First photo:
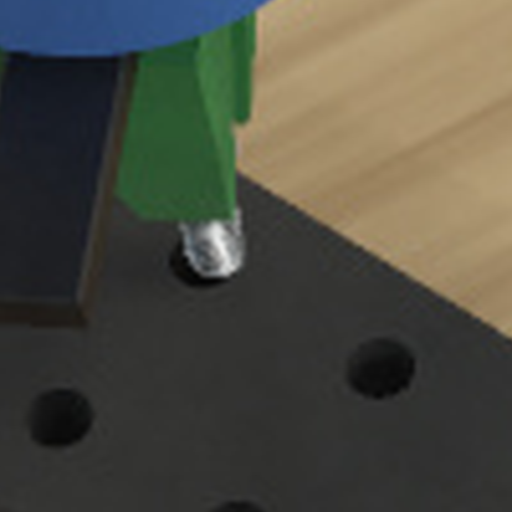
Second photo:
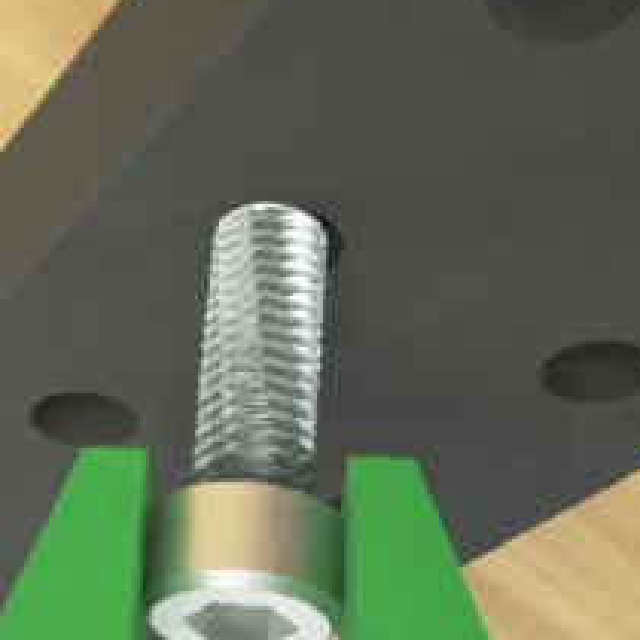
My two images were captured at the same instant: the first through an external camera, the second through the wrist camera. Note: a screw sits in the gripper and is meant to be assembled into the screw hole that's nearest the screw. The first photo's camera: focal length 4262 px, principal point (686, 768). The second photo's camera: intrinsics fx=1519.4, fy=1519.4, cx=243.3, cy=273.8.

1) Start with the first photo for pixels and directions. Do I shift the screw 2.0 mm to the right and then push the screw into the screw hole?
Not yet. That move goes the wrong way. Tilt the screw's rear end 2° nearer to the camera, pivoting on its leading end. Move the screw 2.0 mm to the left. Then slide it straight in.
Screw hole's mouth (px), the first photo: (204, 258)
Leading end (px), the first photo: (218, 254)
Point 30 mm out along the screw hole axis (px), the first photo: (168, 130)
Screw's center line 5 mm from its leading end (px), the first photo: (213, 232)
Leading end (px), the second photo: (270, 233)
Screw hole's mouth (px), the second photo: (278, 246)
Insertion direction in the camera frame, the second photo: [0.03, -0.82, 0.57]
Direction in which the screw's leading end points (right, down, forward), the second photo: [0.07, -0.82, 0.57]
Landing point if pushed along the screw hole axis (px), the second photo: (271, 230)
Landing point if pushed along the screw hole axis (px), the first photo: (218, 256)
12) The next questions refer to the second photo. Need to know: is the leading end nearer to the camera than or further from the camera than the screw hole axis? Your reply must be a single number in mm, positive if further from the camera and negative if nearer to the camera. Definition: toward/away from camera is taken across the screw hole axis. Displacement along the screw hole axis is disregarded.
-2.0
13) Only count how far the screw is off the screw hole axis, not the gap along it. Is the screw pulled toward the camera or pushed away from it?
pulled
